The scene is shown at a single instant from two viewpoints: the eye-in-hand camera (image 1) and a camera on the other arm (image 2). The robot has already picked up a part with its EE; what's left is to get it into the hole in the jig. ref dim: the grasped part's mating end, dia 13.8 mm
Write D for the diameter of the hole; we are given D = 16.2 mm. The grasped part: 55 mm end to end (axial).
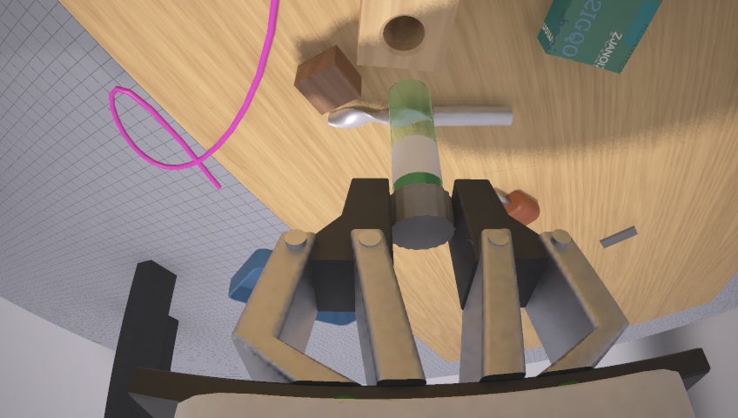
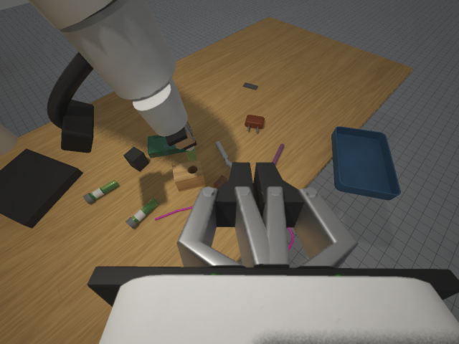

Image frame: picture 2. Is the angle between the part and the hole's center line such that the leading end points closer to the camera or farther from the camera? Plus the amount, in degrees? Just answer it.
0.0°
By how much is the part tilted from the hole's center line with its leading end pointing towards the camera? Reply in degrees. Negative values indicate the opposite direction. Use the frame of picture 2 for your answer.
0.0
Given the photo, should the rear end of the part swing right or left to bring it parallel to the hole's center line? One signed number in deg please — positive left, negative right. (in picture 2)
0.0
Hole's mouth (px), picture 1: (404, 35)
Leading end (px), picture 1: (408, 93)
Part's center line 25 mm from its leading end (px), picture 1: (414, 146)
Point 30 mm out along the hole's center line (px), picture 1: (410, 83)
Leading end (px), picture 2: (192, 158)
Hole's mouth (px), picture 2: (192, 169)
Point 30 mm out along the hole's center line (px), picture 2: (189, 158)
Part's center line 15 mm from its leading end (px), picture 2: (191, 152)
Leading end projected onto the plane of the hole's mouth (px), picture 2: (195, 168)
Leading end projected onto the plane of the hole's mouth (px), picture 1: (403, 46)
